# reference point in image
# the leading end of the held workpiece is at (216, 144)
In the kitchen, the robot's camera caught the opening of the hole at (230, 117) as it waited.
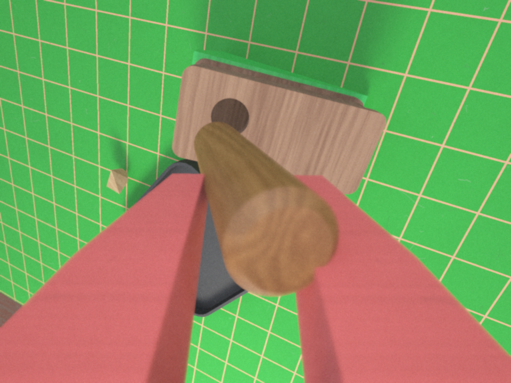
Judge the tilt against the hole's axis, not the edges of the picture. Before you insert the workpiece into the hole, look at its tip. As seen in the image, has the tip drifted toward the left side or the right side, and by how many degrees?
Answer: The left side, 9 degrees

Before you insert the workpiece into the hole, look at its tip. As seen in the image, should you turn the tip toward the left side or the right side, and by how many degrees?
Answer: The right side, 9 degrees

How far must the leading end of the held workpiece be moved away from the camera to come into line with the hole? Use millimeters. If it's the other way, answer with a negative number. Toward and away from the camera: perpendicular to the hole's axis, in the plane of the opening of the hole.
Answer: -2.9

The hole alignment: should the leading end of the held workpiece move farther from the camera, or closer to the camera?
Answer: Closer

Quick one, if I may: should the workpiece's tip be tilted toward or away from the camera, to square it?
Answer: Toward

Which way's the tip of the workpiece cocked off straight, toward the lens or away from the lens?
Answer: Away
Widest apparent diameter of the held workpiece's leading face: 35 px
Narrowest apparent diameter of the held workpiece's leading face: 34 px
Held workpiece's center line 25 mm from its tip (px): (226, 158)
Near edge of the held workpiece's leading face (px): (220, 127)
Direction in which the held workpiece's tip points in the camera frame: [-0.22, -0.31, 0.93]
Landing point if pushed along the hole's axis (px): (222, 122)
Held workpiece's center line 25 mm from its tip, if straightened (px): (209, 171)
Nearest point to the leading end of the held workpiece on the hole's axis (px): (225, 139)
